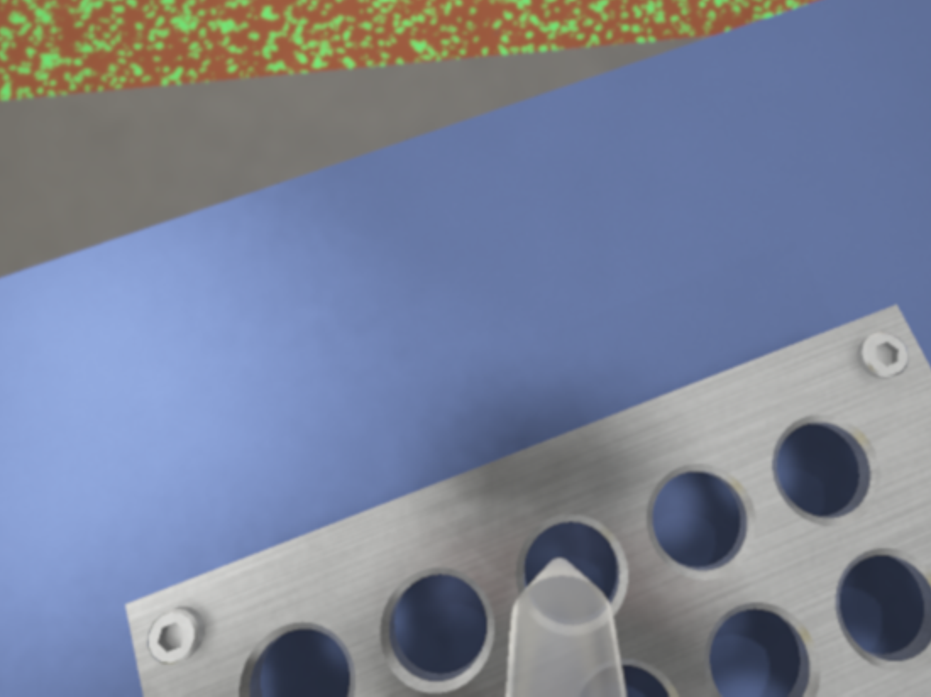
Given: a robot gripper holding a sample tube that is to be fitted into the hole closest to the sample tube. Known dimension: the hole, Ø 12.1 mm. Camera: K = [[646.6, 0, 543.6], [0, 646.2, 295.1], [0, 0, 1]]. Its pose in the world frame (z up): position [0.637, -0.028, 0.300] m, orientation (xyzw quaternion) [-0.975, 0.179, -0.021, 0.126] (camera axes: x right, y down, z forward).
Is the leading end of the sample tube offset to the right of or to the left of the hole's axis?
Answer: Left
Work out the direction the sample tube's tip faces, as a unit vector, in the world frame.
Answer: [0.14, 0.39, -0.91]
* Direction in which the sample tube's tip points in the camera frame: [-0.01, -0.17, 0.99]
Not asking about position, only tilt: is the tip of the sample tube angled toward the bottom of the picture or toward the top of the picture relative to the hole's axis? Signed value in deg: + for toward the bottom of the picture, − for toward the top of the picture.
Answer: -24
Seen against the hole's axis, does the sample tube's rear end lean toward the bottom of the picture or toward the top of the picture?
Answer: Down
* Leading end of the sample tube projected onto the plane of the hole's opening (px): [559, 566]
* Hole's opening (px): [571, 573]
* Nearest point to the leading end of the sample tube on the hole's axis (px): [572, 575]
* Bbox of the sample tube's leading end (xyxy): [548, 558, 570, 578]
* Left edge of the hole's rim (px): [522, 573]
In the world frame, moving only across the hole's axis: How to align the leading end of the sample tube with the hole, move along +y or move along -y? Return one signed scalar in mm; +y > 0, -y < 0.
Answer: -1
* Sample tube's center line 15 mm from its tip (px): [563, 657]
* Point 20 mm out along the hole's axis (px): [579, 608]
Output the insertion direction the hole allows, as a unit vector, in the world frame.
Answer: [0.00, 0.00, -1.00]
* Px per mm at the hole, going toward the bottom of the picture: 8.7
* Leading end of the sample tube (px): [559, 568]
